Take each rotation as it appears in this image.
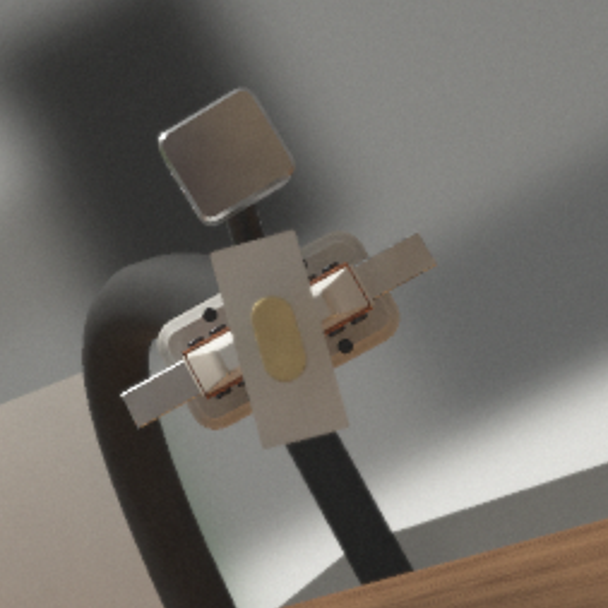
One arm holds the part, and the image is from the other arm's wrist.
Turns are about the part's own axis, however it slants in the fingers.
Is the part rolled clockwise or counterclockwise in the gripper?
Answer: clockwise
